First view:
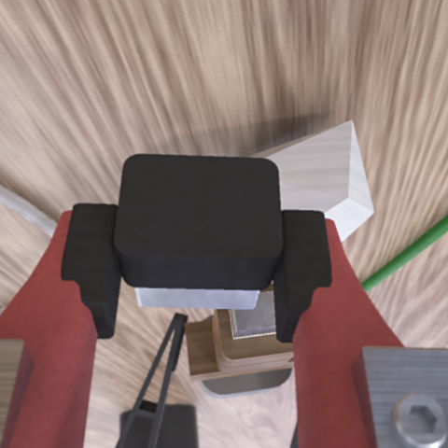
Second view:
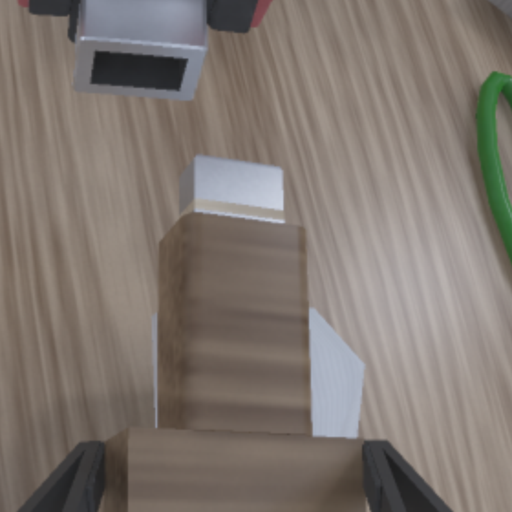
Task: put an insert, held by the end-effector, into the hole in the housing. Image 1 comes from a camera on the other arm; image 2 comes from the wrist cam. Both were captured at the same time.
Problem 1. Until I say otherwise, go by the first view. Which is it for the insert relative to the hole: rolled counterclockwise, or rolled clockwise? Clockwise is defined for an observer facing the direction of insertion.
clockwise

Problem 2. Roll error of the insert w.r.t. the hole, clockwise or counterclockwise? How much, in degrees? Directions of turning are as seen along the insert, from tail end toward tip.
clockwise, 9°

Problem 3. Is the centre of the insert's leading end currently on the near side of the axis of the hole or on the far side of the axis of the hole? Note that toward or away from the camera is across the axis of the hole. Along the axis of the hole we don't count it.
far side

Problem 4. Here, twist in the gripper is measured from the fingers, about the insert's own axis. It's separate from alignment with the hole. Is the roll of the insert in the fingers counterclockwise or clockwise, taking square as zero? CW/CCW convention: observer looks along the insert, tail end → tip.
clockwise

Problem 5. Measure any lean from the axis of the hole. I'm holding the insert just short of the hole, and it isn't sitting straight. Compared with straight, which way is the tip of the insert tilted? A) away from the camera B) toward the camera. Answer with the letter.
B

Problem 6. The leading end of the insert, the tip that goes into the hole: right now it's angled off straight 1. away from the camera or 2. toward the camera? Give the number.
2
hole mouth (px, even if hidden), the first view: (198, 271)
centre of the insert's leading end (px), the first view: (266, 309)
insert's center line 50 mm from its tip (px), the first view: (247, 344)
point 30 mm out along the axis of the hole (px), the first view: (196, 327)
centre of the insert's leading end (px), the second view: (230, 169)
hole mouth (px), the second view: (138, 71)
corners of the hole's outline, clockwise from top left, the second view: (94, 50), (188, 58), (179, 91), (89, 83)
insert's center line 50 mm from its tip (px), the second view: (234, 493)
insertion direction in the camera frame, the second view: [-0.04, -0.93, 0.36]
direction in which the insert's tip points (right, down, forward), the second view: [-0.01, -0.98, 0.21]
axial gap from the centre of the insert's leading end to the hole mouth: 18.3 mm
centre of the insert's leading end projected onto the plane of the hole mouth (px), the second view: (226, 79)
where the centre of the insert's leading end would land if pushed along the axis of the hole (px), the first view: (278, 273)

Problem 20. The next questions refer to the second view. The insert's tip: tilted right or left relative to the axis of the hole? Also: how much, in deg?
right, 1°

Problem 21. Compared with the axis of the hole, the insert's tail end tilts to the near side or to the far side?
far side

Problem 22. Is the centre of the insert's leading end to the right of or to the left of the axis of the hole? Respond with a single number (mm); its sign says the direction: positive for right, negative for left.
14.4
